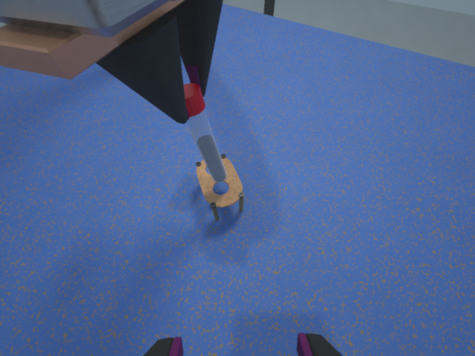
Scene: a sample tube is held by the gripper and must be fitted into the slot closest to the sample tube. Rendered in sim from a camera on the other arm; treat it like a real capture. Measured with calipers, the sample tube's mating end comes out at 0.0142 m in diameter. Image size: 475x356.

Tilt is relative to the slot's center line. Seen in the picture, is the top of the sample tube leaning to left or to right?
left
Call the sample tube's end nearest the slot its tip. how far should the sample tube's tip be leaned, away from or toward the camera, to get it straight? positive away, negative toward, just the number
+5°
